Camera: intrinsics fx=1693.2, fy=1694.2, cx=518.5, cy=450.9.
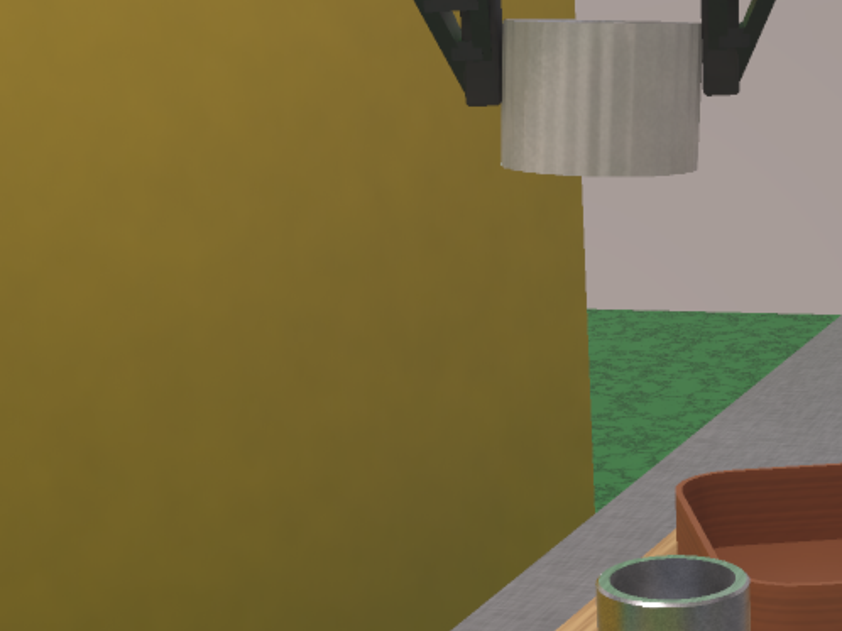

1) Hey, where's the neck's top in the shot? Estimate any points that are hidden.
[672, 578]
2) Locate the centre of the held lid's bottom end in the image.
[598, 166]
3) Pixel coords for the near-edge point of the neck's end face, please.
[674, 603]
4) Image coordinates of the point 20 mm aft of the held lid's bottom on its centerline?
[602, 50]
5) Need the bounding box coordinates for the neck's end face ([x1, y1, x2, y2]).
[598, 555, 746, 603]
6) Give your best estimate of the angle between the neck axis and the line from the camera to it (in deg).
71.0°
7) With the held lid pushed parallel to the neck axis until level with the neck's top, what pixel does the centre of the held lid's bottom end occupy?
[614, 579]
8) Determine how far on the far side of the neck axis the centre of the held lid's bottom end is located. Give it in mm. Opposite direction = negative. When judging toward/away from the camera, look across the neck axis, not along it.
0.4
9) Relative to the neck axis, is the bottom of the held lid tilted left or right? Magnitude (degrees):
Left, 3.7°
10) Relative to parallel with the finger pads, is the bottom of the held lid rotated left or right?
Left
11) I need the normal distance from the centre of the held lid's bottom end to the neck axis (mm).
11.0 mm
